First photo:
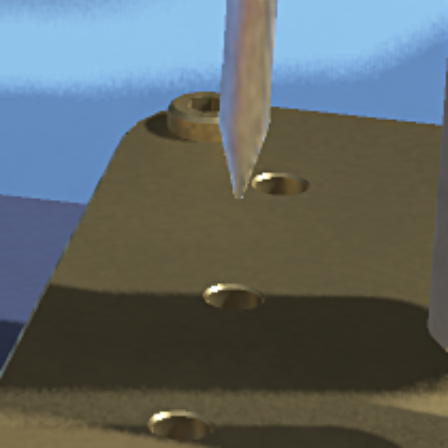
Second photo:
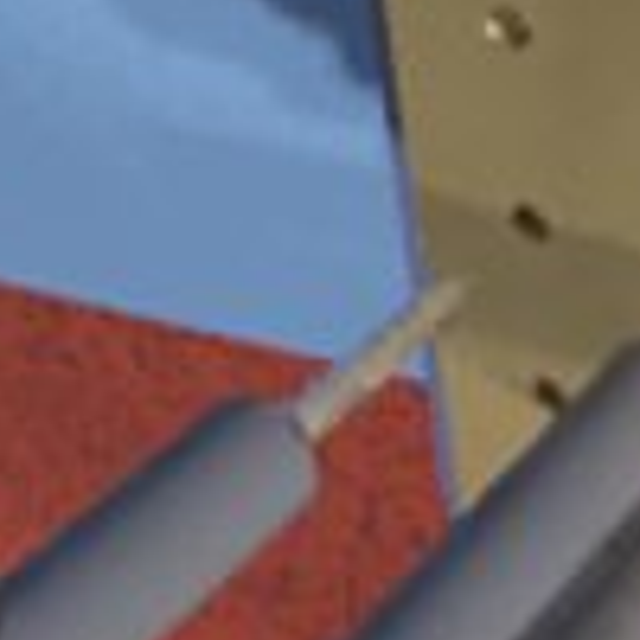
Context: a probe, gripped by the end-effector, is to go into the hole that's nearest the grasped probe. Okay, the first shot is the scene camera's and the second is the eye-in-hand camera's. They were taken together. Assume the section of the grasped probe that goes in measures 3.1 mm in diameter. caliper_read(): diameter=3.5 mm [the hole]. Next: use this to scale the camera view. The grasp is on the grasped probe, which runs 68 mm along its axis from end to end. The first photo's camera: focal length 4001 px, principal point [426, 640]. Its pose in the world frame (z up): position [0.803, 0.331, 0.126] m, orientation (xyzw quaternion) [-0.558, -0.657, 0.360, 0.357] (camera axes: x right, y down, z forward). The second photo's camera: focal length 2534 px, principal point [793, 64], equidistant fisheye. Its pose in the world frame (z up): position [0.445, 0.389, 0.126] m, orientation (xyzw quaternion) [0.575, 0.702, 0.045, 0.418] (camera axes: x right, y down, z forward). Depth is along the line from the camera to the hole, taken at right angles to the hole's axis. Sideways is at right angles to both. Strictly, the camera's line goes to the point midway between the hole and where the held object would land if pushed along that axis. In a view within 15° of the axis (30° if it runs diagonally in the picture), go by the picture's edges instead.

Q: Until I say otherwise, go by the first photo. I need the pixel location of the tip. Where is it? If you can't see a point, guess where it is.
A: [238, 197]

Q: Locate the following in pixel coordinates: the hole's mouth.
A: [234, 296]

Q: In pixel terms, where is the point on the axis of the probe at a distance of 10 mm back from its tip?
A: [249, 41]

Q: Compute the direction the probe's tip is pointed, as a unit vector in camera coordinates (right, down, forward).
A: [-0.08, 0.92, 0.39]

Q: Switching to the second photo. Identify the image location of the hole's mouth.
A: [529, 223]

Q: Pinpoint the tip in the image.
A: [474, 276]

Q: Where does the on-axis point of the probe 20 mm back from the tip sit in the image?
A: [298, 424]

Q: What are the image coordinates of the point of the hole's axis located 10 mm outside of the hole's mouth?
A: [447, 302]

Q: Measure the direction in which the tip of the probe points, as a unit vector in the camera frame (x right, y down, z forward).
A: [0.53, -0.46, 0.71]

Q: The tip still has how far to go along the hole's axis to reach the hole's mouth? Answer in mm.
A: 6.7 mm

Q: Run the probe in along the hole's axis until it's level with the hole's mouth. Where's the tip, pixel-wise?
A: [529, 223]

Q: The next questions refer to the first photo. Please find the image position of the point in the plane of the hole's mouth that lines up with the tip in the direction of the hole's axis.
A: [234, 296]

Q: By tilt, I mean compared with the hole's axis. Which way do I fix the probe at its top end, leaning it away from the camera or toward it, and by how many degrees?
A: Toward the camera, 6°

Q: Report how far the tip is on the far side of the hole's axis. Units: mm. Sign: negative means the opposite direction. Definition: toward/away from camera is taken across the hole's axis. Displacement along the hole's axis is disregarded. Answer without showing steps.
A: 0.0
